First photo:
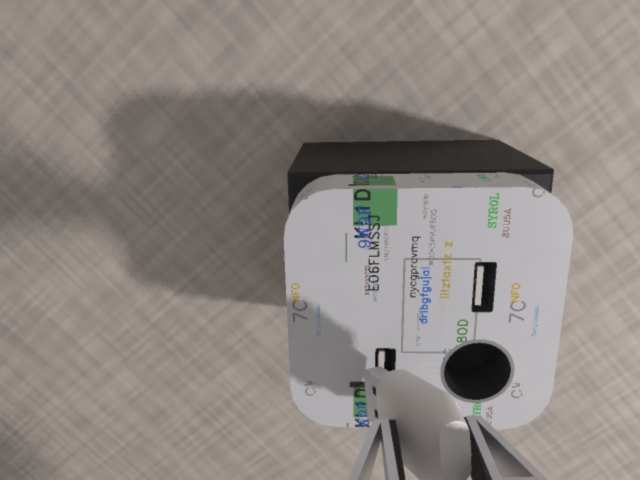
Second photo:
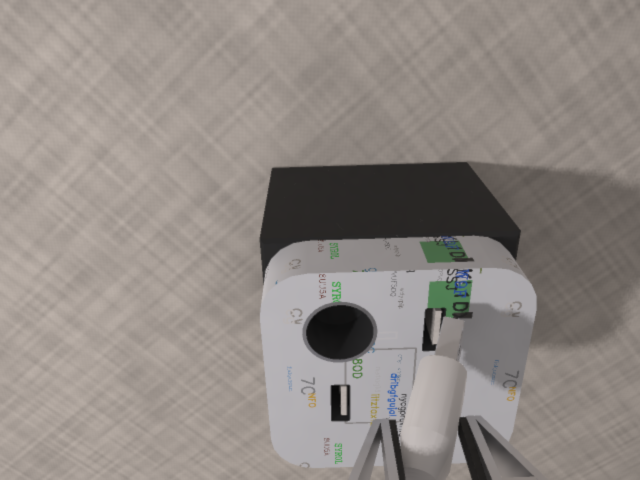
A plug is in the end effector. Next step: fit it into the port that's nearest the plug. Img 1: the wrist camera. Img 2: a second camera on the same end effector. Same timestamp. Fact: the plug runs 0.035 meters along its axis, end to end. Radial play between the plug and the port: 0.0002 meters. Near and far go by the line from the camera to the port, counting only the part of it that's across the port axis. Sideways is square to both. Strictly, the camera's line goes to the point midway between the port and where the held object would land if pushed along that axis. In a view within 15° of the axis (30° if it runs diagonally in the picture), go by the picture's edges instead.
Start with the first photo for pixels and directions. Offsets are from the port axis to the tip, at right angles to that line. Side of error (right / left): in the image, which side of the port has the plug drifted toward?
Left
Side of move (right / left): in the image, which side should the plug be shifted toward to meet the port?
Right
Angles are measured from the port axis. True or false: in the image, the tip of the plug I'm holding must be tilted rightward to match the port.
True
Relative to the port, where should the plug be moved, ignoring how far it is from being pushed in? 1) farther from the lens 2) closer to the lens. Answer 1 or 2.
2
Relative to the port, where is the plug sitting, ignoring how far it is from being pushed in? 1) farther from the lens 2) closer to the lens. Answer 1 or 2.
1
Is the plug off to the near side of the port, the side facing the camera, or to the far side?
far
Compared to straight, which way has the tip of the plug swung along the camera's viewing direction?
Away from the camera
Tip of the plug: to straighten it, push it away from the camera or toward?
Toward
